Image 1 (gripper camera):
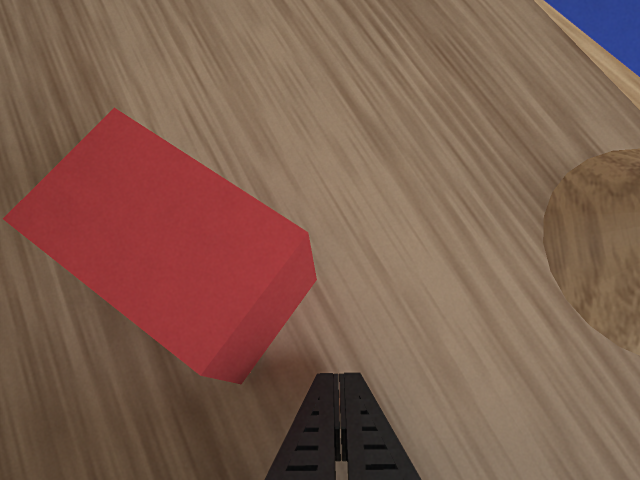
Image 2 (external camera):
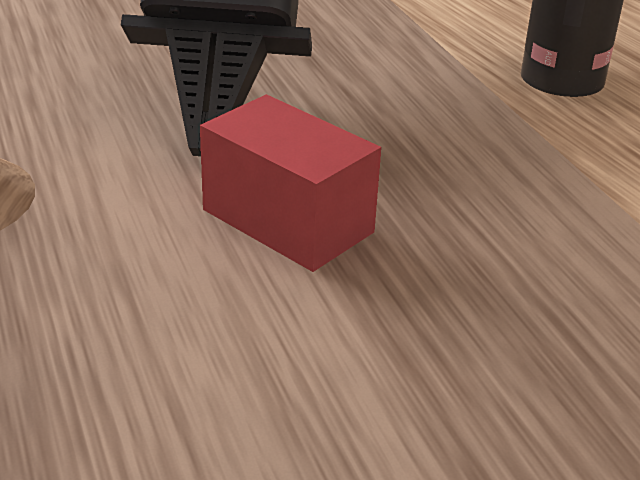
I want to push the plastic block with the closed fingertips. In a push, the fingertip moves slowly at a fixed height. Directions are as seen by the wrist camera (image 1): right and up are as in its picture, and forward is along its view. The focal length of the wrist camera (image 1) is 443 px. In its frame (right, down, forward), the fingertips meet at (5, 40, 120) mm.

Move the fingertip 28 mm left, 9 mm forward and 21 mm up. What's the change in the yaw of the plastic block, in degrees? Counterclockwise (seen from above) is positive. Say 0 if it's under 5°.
0

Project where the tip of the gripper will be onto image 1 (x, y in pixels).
(241, 305)

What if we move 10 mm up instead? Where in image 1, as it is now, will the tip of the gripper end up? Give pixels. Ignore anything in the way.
(339, 353)

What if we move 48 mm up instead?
(338, 212)

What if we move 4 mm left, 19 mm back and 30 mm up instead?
(325, 284)

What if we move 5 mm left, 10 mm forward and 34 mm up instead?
(321, 260)
